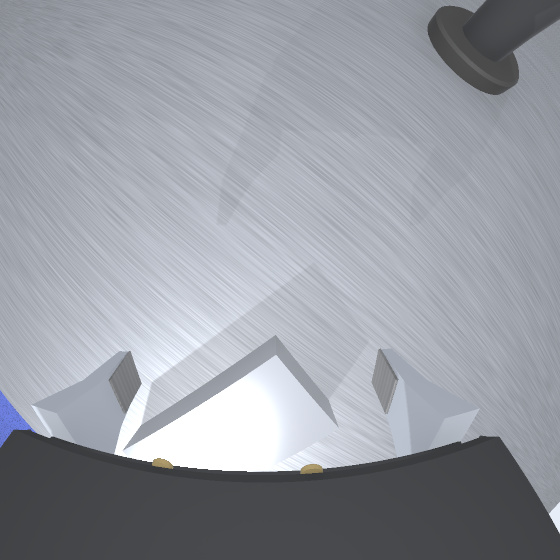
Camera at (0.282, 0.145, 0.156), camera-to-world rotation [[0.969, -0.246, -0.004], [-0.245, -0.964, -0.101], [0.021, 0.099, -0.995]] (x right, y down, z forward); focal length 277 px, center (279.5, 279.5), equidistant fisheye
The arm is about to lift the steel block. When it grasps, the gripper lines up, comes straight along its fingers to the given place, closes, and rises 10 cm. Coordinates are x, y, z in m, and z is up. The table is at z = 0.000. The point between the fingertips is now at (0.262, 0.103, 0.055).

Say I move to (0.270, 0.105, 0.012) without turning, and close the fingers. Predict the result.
It slips out of the fingers as they lift.
